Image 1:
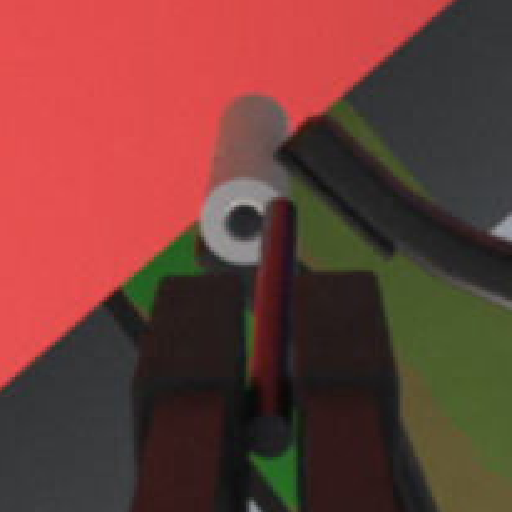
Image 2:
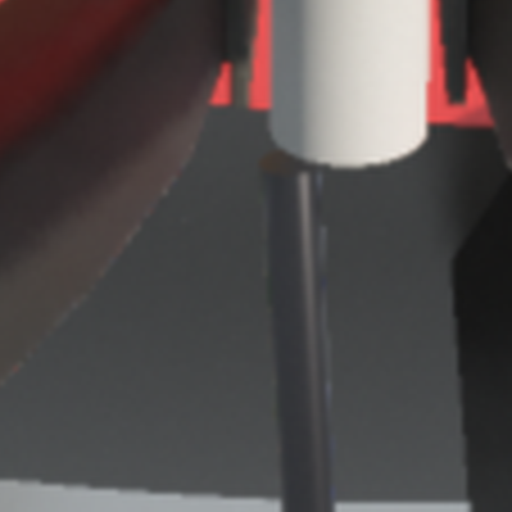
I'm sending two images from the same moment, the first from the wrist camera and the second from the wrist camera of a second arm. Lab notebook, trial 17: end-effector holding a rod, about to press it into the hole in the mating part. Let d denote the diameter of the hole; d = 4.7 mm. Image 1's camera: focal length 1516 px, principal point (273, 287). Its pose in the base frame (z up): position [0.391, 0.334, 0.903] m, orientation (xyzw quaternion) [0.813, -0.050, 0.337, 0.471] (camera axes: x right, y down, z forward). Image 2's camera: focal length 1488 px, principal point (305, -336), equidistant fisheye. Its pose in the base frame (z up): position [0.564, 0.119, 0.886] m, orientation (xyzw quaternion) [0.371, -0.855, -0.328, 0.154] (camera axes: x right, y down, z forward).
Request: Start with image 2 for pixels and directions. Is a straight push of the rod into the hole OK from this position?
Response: Not yet. Swing the rod's back end 2 deg left, pivoting on its leading end. Move the rod 4 mm right and 2 mm to the far side. Then slide it straight in.
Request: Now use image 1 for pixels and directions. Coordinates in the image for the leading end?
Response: (280, 213)
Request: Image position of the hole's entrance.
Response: (244, 221)
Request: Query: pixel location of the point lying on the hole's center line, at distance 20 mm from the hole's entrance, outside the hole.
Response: (239, 271)
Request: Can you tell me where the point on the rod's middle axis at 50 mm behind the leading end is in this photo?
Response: (271, 379)
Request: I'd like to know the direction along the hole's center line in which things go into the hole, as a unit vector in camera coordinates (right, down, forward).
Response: [0.01, -0.33, 0.94]
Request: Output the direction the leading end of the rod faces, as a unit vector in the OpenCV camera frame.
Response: [0.02, -0.37, 0.93]
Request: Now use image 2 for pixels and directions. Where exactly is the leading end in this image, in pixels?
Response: (289, 161)
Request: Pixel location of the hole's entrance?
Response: (348, 128)
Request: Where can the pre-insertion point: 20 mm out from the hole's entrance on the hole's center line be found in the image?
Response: (346, 346)
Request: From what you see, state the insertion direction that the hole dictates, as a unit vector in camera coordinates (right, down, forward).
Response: [-0.01, -0.99, -0.17]
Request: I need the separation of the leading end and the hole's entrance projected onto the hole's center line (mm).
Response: 2 mm
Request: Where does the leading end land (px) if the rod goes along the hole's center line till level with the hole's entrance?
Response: (289, 142)
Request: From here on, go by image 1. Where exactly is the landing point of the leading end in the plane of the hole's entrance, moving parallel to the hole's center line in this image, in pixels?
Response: (280, 210)
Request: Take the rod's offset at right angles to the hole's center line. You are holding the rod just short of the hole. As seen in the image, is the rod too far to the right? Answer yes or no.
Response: Yes
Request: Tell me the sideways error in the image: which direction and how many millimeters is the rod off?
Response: Right, 4 mm
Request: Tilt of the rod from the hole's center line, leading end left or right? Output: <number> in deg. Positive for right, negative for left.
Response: 0
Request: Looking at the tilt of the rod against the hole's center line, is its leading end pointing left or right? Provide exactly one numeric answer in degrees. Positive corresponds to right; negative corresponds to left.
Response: 0
